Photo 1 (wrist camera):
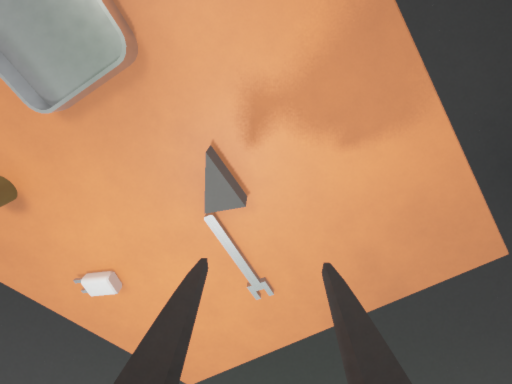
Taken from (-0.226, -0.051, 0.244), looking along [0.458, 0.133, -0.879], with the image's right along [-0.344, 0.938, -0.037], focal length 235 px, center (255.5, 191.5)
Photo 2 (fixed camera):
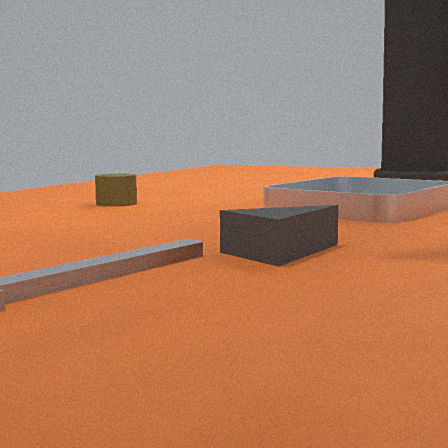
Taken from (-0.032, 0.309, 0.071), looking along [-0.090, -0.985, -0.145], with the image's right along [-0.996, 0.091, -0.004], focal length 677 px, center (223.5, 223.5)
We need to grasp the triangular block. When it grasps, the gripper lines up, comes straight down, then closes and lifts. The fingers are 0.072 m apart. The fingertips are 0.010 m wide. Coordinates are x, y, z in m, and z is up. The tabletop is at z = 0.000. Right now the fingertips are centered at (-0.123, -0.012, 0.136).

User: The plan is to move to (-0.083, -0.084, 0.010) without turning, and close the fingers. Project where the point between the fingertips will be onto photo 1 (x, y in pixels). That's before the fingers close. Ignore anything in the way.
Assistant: (193, 188)

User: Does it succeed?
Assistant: No.
